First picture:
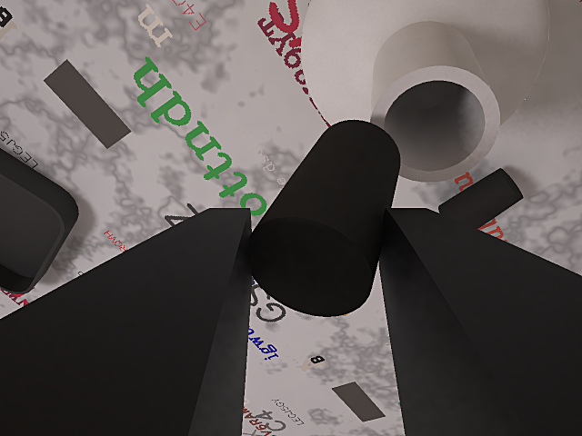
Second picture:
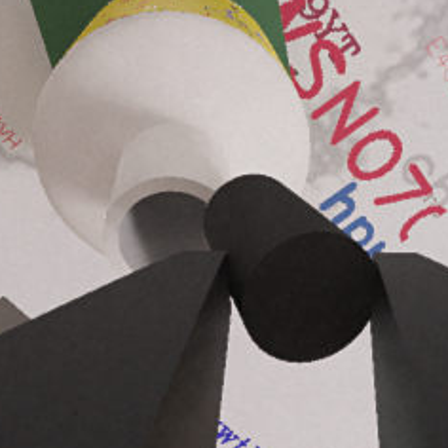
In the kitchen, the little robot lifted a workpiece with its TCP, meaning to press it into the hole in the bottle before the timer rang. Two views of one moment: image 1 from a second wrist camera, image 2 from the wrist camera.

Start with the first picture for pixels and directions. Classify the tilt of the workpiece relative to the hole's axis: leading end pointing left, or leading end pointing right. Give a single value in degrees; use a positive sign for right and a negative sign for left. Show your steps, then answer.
Leading end at (357, 159)
30 mm back along its center line: (320, 239)
If it were straight, that would be at (349, 236)
The difference has a component of 30.0 px left
At about 5.39 px/mm, that's 30.0 / 5.39 = 5.6 mm
Its tail end leans asin(5.6 / 30) = 11° that way, so its leading end points right
Answer: 11

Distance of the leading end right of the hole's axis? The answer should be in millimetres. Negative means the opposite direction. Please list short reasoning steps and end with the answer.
Leading end at (357, 159), hole at (433, 128)
Gap along the axis ≈ 5.9 mm
Pushed straight in, it lands at (358, 147)
Its miss has a component of 75.3 px left
Scale that way ≈ 4.33 px/mm
Offset = 75.3 / 4.33 = 17.4 mm
Answer: -17.4

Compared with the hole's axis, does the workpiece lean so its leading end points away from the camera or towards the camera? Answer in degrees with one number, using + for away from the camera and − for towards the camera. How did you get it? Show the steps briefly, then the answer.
Leading end at (357, 159)
30 mm back along its center line: (320, 239)
If it were straight, that would be at (349, 236)
The difference has a component of 4.1 px away from the camera
At about 4.34 px/mm, that's 4.1 / 4.34 = 0.9 mm
Its tail end leans asin(0.9 / 30) = 2° that way, so its leading end points towards the camera
Answer: -2

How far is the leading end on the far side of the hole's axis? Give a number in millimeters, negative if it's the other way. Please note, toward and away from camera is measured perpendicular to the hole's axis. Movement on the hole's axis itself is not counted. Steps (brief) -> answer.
The first picture: leading end at (357, 159), hole at (433, 128)
The second picture: leading end at (251, 220), hole at (172, 240)
Let g be the gap along the axis, d the offset away from the first picture's camera, and s the offset to the right in the first picture
s ≈ -17.4 mm
In the first picture it looks 3.0 mm out along the axis: 0.43 g + 0.89 d + 0.16 s = 3.0
In the second picture it looks -4.8 mm out along the axis: 0.43 g - 0.87 d + 0.24 s = -4.8
Solving: g = 5.9 mm, d = 3.6 mm
Answer: 3.6

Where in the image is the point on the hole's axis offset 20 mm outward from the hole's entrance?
(441, 171)

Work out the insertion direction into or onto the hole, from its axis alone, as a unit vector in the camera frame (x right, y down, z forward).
[0.16, -0.57, 0.81]

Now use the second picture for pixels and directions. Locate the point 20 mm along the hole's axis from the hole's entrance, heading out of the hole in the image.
(170, 284)

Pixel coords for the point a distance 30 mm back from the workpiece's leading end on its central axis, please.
(296, 278)

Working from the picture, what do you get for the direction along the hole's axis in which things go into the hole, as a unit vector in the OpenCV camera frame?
[-0.17, -0.44, 0.88]

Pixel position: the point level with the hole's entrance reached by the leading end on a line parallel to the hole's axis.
(249, 209)

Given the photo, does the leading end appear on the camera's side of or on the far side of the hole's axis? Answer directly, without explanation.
Camera's side

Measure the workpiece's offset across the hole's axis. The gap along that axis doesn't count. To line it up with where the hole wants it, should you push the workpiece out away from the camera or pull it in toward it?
Push out
